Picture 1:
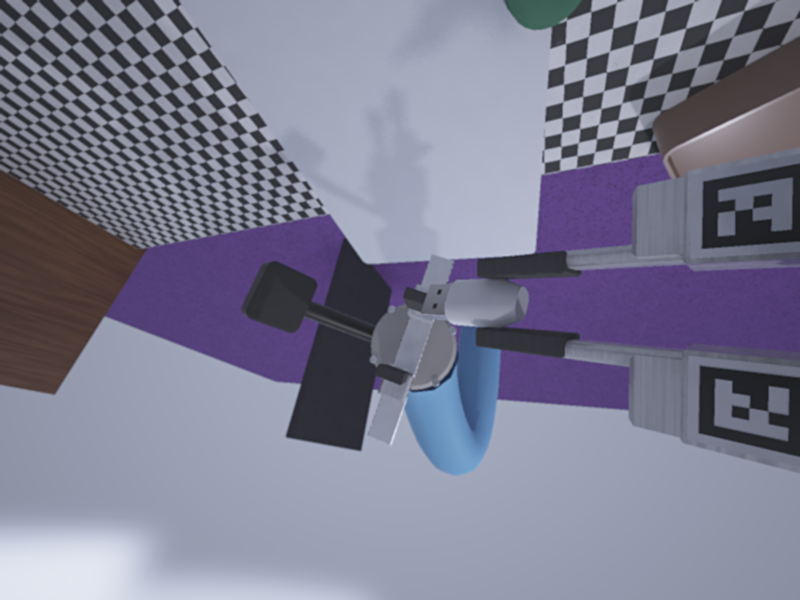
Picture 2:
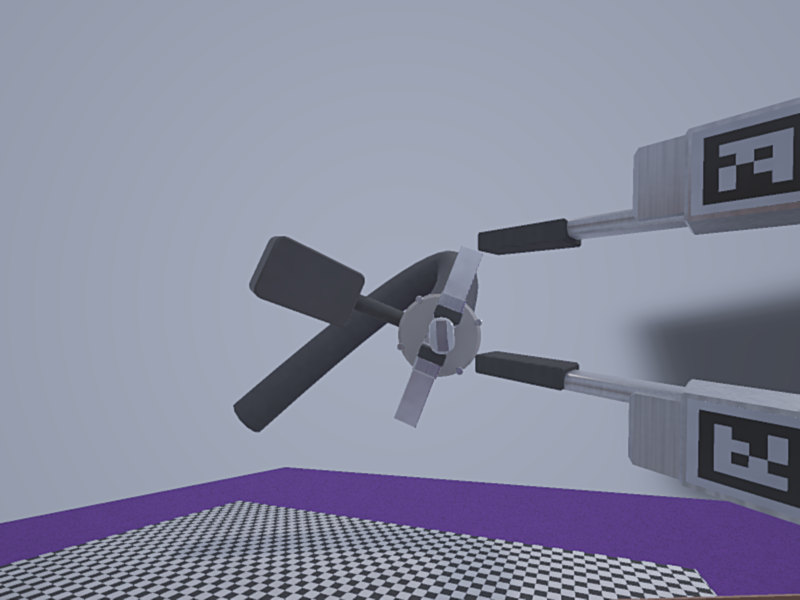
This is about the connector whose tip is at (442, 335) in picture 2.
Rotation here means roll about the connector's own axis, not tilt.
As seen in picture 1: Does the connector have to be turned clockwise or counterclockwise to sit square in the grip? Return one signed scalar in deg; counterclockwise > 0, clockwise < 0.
25
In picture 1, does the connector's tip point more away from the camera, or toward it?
away
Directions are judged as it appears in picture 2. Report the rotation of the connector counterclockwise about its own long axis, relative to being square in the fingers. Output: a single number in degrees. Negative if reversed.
25
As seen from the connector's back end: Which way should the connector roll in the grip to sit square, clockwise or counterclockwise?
counterclockwise
